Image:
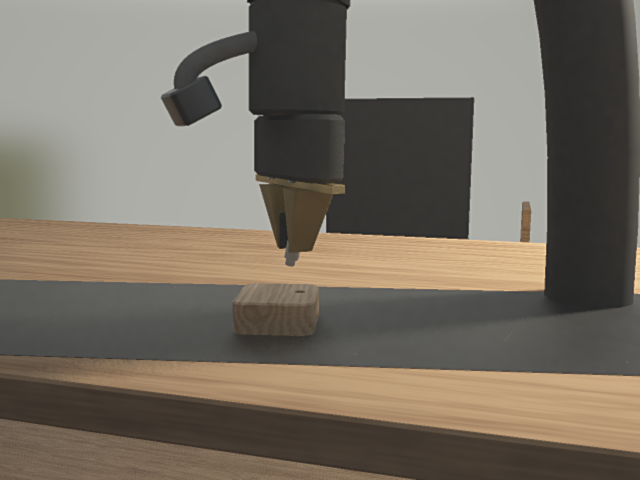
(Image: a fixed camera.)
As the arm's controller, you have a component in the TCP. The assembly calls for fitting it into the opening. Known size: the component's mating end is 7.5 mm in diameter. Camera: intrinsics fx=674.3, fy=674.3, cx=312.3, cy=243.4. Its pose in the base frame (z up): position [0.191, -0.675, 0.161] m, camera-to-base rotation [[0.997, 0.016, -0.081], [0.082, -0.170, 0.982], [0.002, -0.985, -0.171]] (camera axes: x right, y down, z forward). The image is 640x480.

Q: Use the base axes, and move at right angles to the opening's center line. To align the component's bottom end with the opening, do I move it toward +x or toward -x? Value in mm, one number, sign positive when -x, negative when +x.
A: -8

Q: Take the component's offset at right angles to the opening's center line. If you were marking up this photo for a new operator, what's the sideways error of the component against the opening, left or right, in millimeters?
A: Left, 8 mm

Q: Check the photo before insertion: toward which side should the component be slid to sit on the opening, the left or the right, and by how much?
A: The right, 8 mm

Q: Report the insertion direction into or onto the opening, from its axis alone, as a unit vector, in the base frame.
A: [0.00, 0.00, -1.00]

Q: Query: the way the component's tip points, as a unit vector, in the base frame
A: [-0.23, 0.14, -0.96]

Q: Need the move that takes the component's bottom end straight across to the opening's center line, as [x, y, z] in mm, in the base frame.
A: [7.6, 0.6, 0.0]

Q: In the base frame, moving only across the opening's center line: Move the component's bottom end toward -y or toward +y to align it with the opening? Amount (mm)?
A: Can't tell exactly from this view: probably between 5 mm -y and 8 mm +y. I'd look again from closer, or from another side.

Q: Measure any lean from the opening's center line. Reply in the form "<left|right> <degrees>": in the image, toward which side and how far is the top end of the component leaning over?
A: right 12

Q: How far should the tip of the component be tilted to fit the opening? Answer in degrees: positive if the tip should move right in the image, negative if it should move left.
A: +12°

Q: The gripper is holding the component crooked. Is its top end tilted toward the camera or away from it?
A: toward

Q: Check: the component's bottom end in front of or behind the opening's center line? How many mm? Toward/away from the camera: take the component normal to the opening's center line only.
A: Can't tell exactly from this view: probably between 3 mm in front and 11 mm behind. A closer look or another angle would help.
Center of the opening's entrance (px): (299, 291)
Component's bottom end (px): (289, 264)
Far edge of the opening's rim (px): (299, 290)
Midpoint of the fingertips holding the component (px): (294, 249)
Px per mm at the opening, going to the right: 1.3
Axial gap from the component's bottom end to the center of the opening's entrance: 21 mm
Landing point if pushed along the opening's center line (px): (289, 291)
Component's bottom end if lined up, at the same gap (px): (299, 264)
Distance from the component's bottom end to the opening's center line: 8 mm
